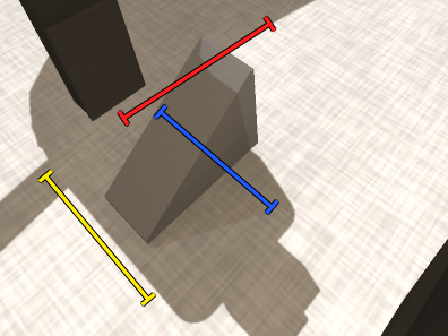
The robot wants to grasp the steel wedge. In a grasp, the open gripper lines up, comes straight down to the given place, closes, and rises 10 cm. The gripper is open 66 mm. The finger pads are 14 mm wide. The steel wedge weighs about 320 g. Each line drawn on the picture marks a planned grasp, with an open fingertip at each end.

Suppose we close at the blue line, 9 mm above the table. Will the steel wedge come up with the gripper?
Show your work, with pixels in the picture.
Open fingertips: (160, 111) and (271, 207)
Way in: clear.
The fingers overlap it by 29 mm from their tips.
Width at the pads: 26 mm
Once gripped, the pads press on it head-on.
Weight: about 320 g
Center of mass: (196, 134), 0 mm horizontally from the middle of where it's gripped
The pads can hold that.
Answer: Yes.
